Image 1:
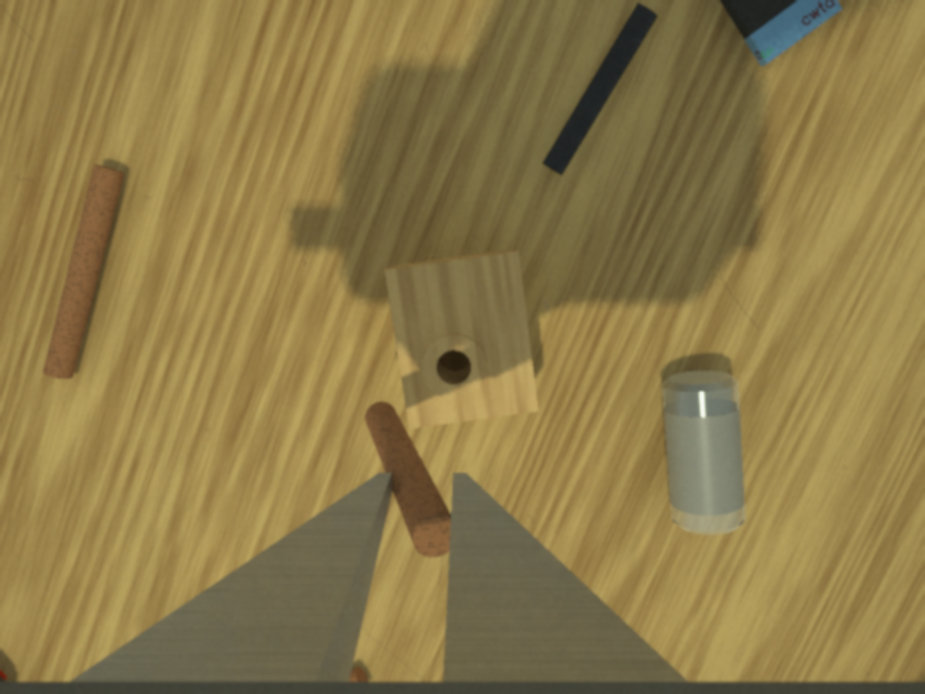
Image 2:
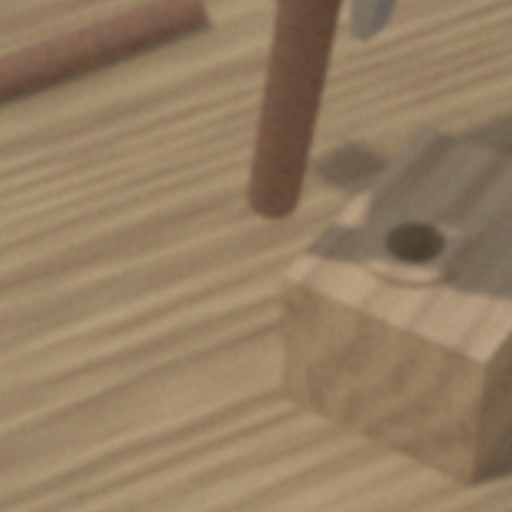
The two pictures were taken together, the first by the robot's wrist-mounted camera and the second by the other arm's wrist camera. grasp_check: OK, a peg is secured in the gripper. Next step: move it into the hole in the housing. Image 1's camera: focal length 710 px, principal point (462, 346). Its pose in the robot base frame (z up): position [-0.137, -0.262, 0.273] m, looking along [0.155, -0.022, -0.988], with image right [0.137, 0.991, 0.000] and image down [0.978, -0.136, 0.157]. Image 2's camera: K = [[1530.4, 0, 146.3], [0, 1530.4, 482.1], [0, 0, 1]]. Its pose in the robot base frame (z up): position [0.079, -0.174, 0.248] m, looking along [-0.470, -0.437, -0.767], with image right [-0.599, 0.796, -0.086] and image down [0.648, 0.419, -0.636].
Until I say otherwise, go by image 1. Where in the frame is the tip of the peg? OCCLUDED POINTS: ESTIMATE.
(380, 416)
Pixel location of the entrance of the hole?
(453, 367)
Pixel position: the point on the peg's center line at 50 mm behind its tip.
(414, 490)
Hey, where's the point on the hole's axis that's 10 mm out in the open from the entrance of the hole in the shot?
(453, 374)
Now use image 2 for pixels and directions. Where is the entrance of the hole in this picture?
(414, 242)
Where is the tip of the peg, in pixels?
(272, 197)
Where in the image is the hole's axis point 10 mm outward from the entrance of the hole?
(417, 197)
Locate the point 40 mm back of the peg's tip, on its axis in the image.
(303, 35)
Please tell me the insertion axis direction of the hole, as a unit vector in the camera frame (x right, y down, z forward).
[0.09, 0.64, 0.77]
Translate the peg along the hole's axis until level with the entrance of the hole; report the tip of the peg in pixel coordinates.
(273, 230)
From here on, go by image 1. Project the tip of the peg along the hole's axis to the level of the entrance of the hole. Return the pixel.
(383, 410)
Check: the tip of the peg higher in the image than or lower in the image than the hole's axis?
Lower
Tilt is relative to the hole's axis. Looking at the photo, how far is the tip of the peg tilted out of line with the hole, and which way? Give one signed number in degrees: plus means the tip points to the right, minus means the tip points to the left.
-15°
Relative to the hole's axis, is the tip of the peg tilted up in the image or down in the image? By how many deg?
Up, 5°
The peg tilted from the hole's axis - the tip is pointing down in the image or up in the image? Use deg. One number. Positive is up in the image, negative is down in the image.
5
